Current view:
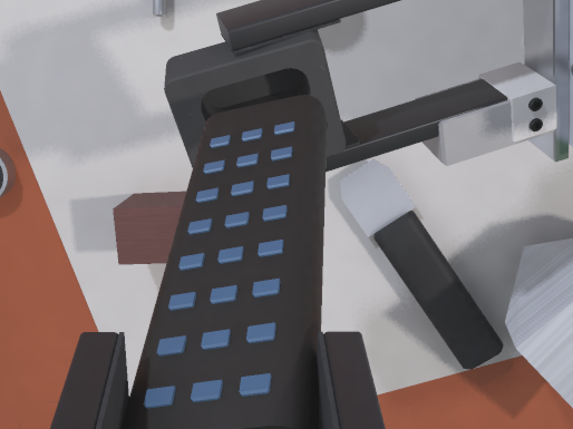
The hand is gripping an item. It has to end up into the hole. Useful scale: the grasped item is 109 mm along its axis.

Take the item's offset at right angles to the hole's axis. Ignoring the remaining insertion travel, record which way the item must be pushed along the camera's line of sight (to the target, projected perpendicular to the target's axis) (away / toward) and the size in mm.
Away, 7.3 mm
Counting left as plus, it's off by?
-1.6 mm
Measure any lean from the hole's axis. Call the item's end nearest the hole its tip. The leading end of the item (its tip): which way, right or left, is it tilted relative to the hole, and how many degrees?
Right, 9°
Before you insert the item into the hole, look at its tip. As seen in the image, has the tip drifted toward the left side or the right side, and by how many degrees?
The right side, 9 degrees
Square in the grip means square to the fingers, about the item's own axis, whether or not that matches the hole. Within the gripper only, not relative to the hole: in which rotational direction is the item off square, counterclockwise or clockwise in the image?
Counterclockwise
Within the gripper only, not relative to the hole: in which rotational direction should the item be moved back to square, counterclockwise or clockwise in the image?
Clockwise
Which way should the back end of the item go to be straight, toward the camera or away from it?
Toward the camera, by 2°.
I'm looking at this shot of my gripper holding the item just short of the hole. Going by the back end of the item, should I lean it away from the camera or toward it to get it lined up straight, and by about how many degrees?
Toward the camera, 2°
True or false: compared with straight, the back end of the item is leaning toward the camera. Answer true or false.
false
